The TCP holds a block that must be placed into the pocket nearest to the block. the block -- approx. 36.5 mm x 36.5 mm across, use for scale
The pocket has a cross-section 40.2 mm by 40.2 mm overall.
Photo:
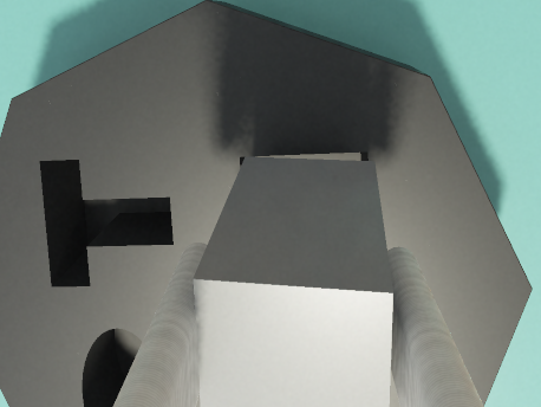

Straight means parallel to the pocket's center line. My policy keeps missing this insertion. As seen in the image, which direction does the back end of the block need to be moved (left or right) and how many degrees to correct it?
Right, 3 degrees

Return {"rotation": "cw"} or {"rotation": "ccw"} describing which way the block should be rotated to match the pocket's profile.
{"rotation": "ccw"}

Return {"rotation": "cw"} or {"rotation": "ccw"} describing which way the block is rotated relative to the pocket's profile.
{"rotation": "cw"}

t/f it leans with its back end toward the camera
false

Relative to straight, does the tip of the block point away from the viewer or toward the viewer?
toward

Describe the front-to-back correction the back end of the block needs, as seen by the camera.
Leaning toward the camera

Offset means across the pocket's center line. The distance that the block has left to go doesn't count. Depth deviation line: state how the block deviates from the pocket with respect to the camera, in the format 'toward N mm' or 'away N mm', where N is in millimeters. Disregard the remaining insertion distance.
toward 5.3 mm

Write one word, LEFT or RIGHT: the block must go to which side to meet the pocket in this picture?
LEFT

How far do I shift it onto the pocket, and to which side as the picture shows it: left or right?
0.7 mm to the left

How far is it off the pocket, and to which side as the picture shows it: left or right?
0.7 mm to the right
